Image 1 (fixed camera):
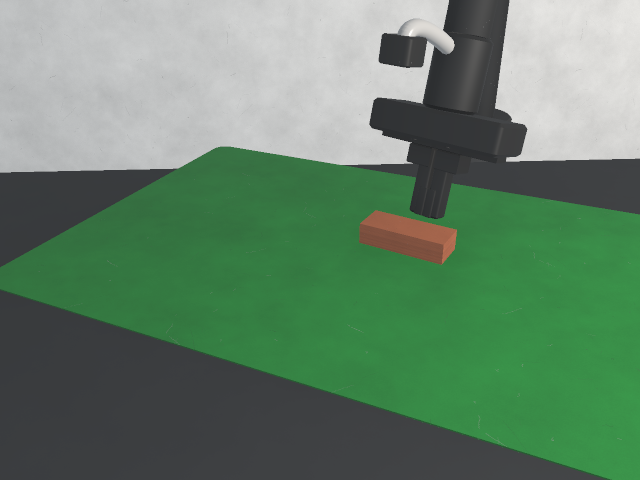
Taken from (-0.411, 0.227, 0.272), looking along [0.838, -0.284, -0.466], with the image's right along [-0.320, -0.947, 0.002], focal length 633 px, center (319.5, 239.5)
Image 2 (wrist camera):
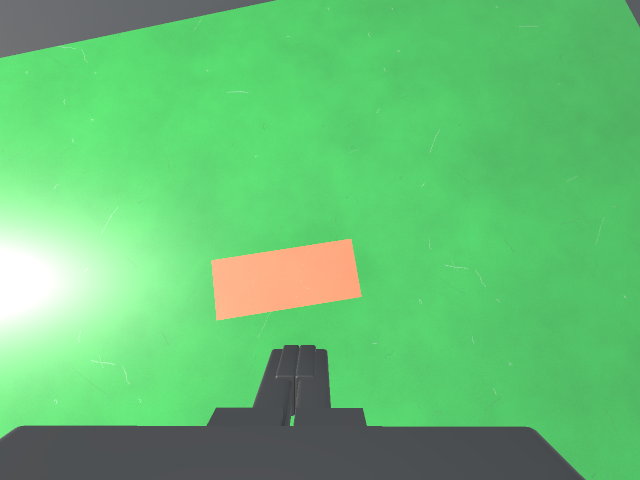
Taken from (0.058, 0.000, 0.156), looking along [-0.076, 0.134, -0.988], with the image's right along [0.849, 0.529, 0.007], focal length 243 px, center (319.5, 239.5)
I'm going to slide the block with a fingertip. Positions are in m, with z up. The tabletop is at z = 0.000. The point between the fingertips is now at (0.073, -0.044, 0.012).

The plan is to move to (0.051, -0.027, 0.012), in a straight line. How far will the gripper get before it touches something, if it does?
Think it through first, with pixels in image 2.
Path of the gripper's tip: (299, 361) to (283, 312)
Height above the table: 0.012 m to 0.012 m
After 0.021 m, a finger hits the block at (273, 309).
Answer: About 0.021 m

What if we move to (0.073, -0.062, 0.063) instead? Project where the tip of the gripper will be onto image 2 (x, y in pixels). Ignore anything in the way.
(259, 460)

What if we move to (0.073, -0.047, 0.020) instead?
(295, 372)

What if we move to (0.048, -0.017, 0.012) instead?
(288, 294)

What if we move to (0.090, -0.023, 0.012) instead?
(345, 343)
